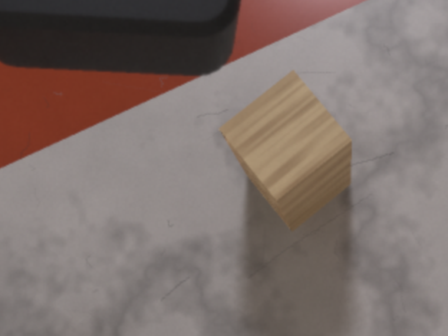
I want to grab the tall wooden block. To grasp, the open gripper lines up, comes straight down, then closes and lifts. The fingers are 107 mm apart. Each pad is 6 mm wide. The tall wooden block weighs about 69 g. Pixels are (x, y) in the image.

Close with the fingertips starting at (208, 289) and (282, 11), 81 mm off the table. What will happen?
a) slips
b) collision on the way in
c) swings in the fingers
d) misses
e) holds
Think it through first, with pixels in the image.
Way in: clear.
The fingers overlap it by 24 mm from their tips.
They meet a corner or a slope.
That's too steep for friction to hold.
Answer: a
